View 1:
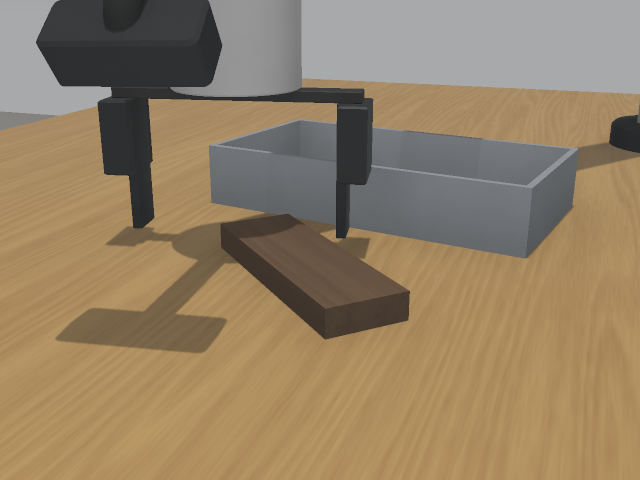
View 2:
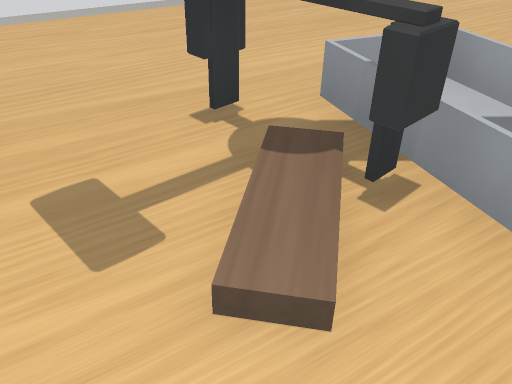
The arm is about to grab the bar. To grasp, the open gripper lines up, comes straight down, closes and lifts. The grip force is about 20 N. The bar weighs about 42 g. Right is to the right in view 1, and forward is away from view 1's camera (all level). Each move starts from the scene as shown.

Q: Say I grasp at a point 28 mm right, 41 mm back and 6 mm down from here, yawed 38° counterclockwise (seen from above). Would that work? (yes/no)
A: yes

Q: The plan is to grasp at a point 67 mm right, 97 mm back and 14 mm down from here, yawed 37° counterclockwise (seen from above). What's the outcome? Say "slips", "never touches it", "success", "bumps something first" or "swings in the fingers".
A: bumps something first

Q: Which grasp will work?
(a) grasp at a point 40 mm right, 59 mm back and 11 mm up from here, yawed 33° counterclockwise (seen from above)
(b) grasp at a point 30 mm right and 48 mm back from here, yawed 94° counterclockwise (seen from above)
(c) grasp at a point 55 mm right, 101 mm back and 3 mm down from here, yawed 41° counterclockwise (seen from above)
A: (c)

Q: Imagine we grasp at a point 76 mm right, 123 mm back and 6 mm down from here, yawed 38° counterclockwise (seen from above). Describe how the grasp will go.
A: The fingers miss it, and close on air.

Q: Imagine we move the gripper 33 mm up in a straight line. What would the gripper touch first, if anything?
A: Nothing

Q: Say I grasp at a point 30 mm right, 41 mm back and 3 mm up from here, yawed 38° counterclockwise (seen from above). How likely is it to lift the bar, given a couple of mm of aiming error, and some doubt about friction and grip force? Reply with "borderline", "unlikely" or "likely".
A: borderline

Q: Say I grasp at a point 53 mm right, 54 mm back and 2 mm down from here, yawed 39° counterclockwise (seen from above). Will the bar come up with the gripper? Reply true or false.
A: true

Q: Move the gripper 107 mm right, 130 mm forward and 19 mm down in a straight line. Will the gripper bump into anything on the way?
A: Yes.

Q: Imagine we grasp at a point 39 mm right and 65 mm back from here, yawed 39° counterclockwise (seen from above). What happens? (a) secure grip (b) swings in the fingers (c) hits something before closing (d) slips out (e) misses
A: a

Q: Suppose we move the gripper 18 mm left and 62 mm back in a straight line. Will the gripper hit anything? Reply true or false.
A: true

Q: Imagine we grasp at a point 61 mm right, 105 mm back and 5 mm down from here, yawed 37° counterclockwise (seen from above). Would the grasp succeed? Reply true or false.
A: true

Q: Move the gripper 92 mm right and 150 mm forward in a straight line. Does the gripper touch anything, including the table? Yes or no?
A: Yes

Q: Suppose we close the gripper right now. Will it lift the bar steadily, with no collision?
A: No
